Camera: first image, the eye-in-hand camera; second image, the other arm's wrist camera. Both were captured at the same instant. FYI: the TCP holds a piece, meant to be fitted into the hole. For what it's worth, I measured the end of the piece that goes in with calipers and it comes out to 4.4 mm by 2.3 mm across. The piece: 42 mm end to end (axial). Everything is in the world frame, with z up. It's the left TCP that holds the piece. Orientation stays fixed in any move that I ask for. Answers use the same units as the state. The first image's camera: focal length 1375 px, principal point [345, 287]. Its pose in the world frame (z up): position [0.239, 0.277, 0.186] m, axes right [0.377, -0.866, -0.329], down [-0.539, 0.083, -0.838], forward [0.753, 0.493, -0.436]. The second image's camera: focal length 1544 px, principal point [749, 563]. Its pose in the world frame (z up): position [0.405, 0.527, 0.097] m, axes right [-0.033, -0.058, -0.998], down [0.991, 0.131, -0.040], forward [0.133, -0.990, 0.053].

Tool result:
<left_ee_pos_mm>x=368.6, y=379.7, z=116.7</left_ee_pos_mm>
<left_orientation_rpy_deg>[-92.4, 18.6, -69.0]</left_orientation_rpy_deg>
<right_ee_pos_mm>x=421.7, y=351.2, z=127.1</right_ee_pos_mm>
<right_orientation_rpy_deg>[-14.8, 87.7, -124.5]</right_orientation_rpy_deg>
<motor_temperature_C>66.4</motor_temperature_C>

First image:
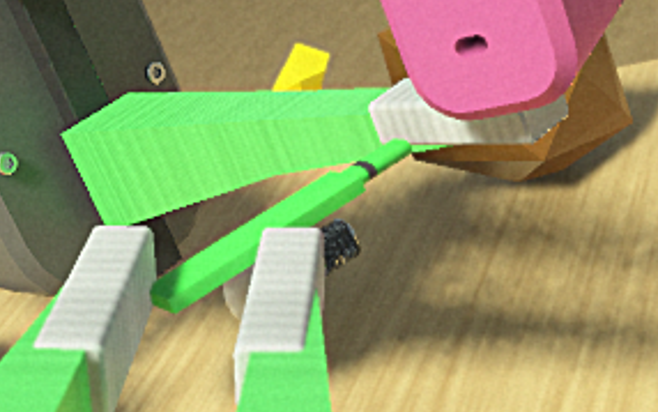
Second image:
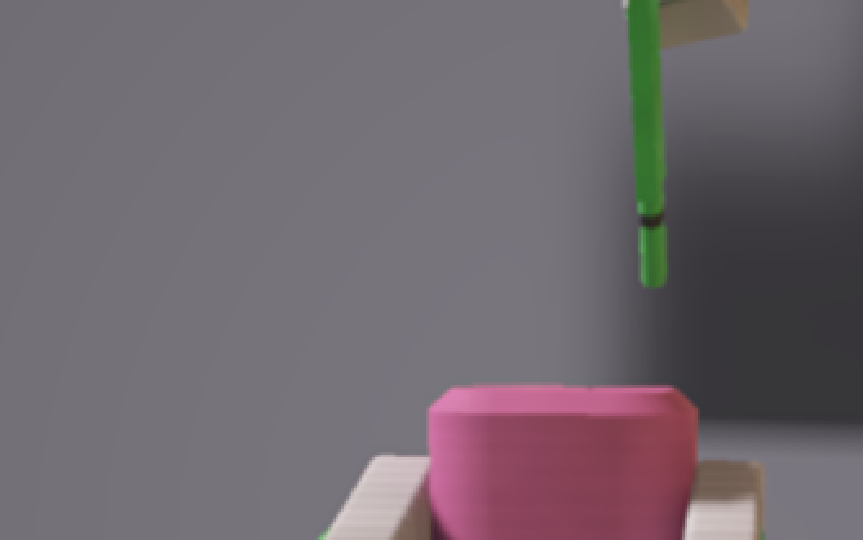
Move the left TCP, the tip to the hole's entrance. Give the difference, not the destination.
x=12.0, y=-9.0, z=8.2

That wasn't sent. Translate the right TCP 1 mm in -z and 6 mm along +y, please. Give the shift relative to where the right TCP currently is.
x=0.0, y=6.0, z=-1.0
